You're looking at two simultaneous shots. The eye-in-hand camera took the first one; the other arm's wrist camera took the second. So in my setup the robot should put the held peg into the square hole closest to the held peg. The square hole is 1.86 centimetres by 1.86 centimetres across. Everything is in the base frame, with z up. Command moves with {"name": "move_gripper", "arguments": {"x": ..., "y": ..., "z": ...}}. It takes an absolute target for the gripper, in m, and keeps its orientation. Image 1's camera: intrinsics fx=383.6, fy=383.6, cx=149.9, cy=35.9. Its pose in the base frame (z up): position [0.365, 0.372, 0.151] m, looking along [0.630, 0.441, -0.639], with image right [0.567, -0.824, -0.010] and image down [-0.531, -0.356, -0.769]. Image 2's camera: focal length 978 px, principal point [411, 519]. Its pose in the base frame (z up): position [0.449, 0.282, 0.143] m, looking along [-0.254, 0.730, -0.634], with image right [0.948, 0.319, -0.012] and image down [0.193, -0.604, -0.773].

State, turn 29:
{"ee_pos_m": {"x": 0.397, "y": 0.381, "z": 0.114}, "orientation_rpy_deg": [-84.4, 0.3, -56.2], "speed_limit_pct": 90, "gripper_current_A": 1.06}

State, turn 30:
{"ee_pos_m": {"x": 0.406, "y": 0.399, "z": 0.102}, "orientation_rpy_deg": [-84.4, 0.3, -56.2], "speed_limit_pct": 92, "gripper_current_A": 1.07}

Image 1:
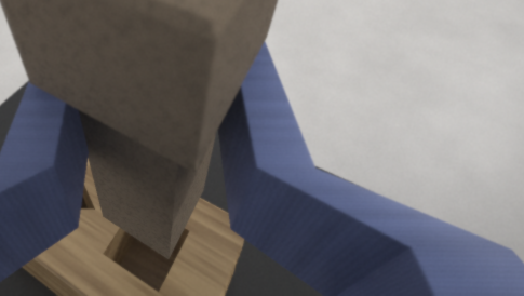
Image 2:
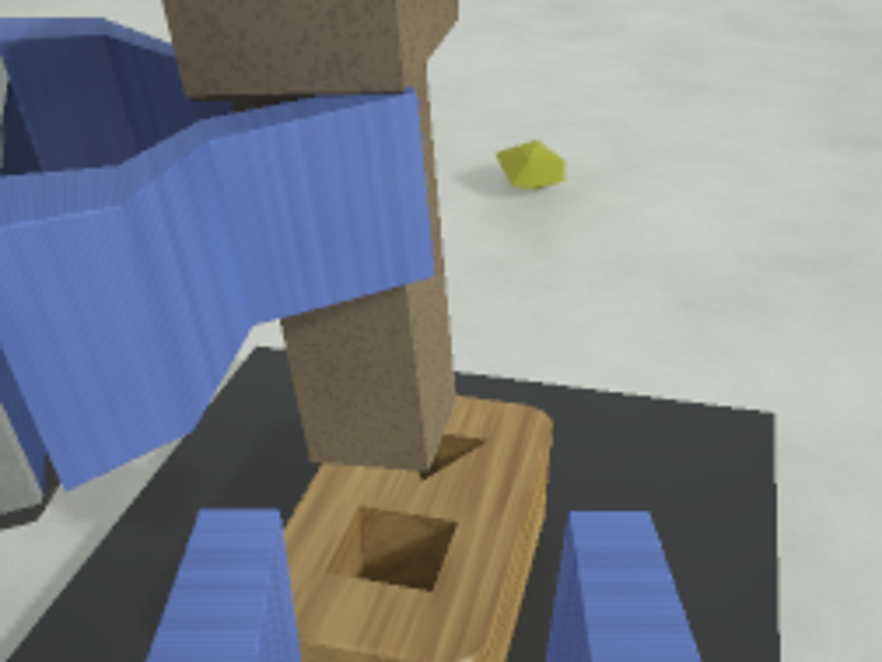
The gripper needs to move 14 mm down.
{"name": "move_gripper", "arguments": {"x": 0.406, "y": 0.399, "z": 0.088}}
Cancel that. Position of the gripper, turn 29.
{"x": 0.397, "y": 0.381, "z": 0.114}
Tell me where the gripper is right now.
{"x": 0.406, "y": 0.399, "z": 0.102}
